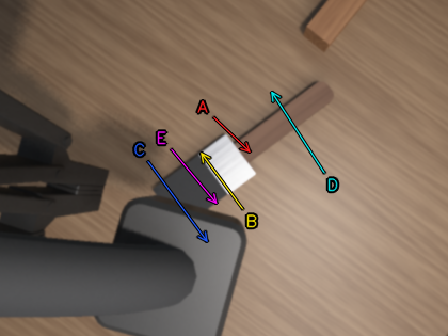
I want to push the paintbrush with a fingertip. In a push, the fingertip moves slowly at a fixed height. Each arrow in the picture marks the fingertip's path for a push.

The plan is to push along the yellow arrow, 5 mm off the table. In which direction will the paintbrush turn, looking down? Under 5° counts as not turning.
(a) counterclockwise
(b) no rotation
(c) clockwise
c
